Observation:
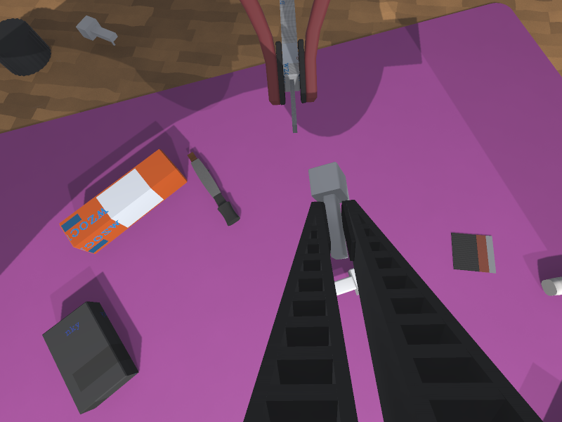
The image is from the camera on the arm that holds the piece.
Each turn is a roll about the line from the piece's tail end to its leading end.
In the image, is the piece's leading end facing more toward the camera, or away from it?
Away

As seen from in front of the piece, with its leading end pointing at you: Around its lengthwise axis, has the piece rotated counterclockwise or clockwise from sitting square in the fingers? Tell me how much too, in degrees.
20 degrees clockwise

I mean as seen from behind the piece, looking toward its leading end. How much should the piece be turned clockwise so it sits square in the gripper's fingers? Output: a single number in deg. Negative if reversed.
+20

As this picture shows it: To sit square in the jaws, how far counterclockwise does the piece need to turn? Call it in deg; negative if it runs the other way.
-20

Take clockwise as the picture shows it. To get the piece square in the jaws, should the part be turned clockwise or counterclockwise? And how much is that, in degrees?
20 degrees clockwise
